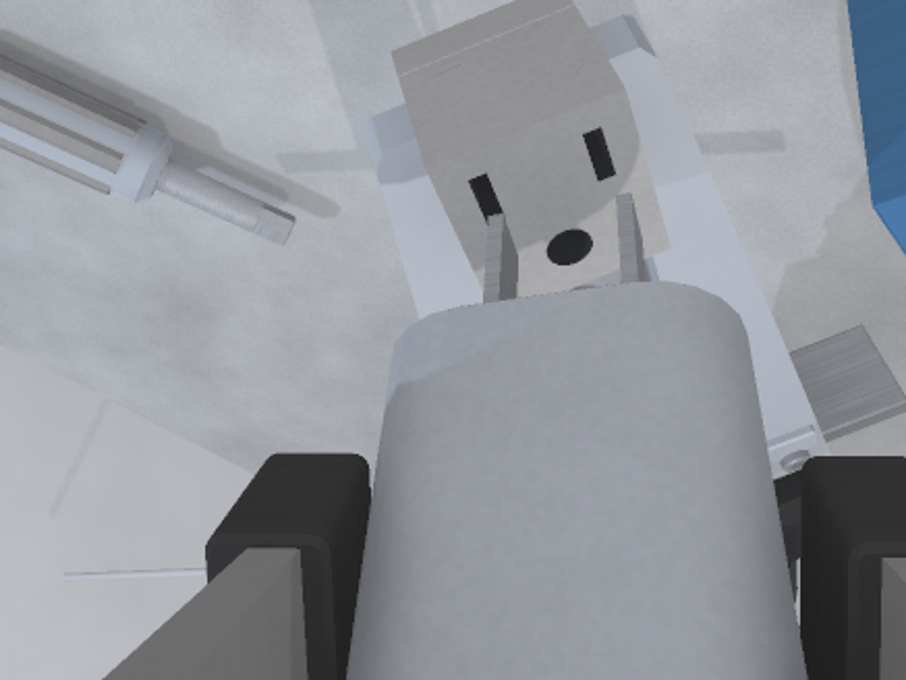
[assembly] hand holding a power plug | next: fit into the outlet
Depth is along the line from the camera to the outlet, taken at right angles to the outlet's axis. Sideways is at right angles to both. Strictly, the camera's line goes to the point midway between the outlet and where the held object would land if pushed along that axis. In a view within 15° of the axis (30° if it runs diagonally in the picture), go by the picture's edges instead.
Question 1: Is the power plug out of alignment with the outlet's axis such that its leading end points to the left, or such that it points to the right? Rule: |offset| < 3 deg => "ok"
right
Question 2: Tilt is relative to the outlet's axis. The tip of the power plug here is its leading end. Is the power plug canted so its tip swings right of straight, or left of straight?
Right
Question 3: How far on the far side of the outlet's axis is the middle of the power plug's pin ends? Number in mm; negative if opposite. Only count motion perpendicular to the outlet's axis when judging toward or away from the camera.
0.2
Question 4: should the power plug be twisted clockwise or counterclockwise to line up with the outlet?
counterclockwise
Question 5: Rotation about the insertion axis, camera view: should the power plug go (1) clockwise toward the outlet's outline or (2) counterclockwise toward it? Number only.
2
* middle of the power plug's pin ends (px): [576, 259]
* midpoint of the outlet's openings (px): [555, 211]
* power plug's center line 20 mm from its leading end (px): [579, 422]
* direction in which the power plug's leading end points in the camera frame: [0.06, -0.67, 0.74]
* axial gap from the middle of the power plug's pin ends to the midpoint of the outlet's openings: 7.7 mm
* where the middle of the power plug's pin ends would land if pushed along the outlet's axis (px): [556, 212]
